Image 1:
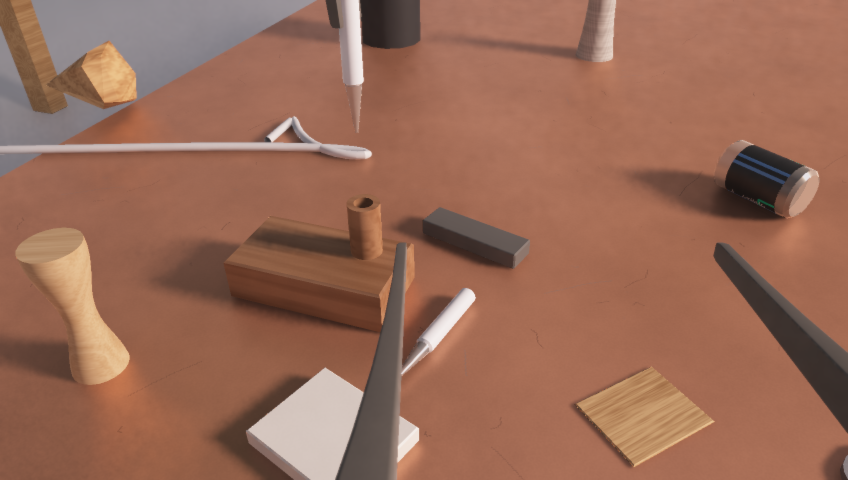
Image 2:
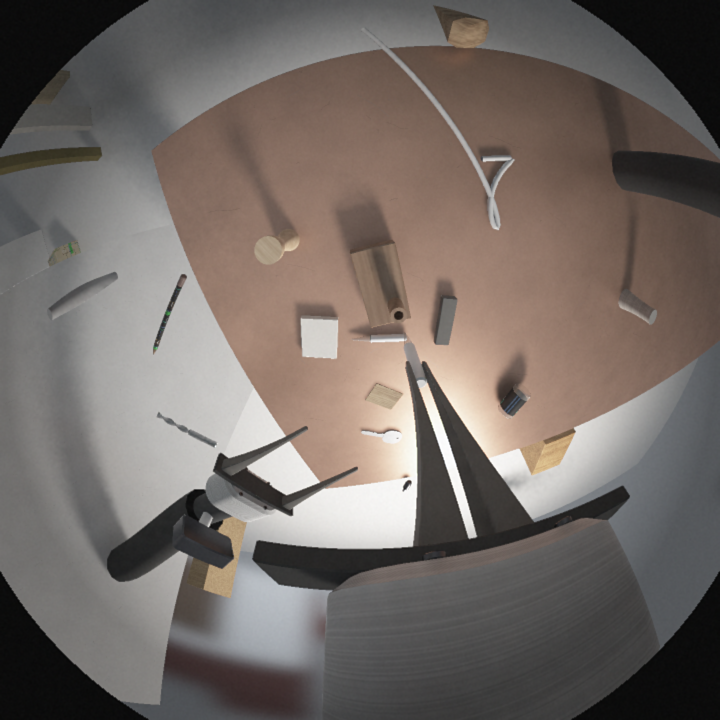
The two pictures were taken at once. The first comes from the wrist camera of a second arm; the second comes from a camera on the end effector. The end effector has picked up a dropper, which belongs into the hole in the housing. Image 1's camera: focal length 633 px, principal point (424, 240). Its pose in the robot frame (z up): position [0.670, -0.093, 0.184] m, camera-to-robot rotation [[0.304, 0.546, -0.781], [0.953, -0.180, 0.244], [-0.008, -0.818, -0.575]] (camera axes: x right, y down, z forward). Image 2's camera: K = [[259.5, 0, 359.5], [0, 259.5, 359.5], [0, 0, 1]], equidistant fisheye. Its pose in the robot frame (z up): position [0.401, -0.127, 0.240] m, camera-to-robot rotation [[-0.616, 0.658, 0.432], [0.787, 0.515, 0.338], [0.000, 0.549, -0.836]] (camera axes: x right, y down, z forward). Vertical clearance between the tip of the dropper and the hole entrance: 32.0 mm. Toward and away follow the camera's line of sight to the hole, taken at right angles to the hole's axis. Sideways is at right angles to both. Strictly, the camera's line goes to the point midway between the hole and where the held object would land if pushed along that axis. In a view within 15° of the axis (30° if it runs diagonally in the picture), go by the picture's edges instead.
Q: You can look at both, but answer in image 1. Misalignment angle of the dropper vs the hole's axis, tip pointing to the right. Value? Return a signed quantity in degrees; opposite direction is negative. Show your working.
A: Tip at (356, 132)
30 mm back along its center line: (351, 56)
If it were straight, that would be at (351, 56)
The difference has a component of 0.4 px to the right
At about 2.78 px/mm, that's 0.4 / 2.78 = 0.1 mm
Its back end leans asin(0.1 / 30) = 0° that way
=> 0
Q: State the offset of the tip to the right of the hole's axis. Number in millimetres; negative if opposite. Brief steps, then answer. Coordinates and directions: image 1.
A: Tip at (356, 132), hole at (363, 202)
Gap along the axis ≈ 32.0 mm
Pushed straight in, it lands at (362, 202)
Its miss has a component of 1.2 px to the left
Scale that way ≈ 2.41 px/mm
Offset = 1.2 / 2.41 = 0.5 mm
=> -0.5
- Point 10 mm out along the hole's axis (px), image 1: (361, 181)
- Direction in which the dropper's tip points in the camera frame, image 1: [0.00, 0.82, 0.58]
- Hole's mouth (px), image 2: (398, 315)
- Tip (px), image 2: (404, 332)
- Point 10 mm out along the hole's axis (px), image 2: (400, 320)
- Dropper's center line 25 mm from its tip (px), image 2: (410, 351)
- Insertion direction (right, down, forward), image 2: [0.00, -0.55, 0.84]
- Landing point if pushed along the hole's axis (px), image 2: (398, 314)
